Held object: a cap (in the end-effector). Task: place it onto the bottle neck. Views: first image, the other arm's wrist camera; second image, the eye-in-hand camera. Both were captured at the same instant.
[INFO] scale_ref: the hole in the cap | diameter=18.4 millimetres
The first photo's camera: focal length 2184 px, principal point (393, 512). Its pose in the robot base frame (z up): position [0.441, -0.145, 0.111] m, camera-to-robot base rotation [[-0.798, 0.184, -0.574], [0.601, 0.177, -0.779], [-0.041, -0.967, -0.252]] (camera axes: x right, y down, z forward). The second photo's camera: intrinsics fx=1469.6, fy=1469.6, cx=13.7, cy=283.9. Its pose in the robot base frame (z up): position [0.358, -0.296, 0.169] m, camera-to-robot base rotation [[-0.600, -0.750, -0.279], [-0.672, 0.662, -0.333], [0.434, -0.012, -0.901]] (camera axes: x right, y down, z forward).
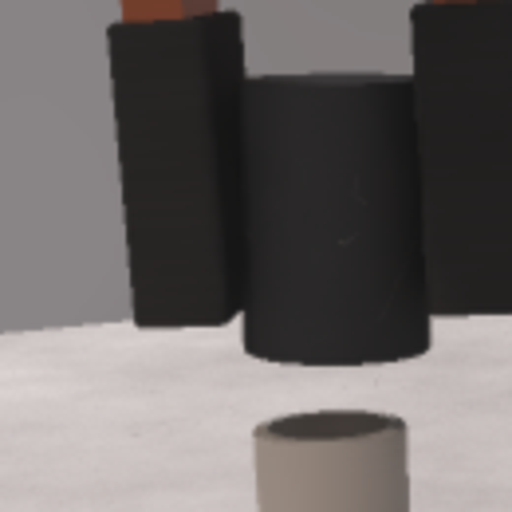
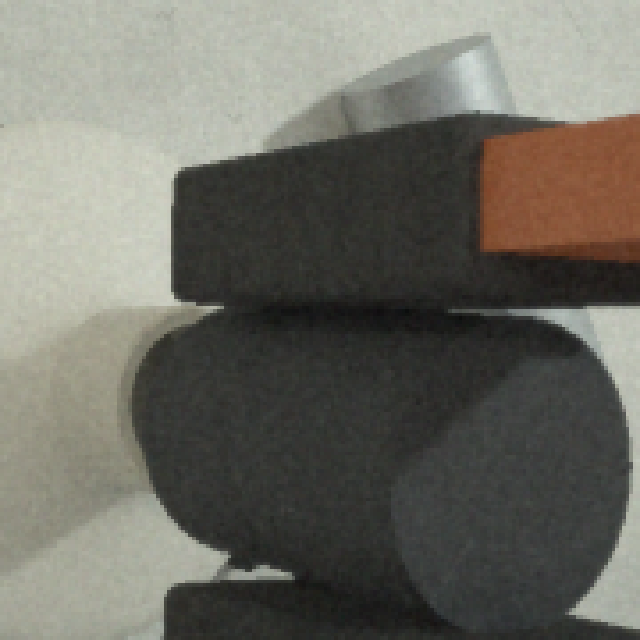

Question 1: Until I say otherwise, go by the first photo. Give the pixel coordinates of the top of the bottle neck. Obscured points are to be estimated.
(329, 424)
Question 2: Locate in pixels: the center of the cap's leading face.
(337, 349)
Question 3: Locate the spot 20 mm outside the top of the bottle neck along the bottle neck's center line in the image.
(320, 248)
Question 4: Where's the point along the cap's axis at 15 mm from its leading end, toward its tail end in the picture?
(335, 214)
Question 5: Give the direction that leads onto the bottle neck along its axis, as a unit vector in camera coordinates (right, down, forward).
[0.04, 0.97, 0.25]
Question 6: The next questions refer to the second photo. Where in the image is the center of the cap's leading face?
(249, 427)
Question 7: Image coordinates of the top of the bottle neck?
(199, 403)
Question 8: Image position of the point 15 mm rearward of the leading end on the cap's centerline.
(368, 449)
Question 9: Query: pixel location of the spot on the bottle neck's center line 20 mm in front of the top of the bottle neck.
(343, 419)
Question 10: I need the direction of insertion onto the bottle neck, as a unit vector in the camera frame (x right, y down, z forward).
[-0.43, 0.01, 0.90]
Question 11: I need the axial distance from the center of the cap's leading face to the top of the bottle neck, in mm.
8.8
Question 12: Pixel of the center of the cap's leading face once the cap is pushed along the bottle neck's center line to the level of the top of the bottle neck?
(192, 419)
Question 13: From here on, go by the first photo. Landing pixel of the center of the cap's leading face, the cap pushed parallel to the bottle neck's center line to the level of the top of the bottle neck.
(341, 426)
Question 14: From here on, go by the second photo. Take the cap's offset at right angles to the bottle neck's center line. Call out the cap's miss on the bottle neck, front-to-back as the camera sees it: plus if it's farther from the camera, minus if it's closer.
-0.6 mm
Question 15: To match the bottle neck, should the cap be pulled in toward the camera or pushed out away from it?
Pushed out
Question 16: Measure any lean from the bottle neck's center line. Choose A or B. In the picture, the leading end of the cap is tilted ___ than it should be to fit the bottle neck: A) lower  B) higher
B
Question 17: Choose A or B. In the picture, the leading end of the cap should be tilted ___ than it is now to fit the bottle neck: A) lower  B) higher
A
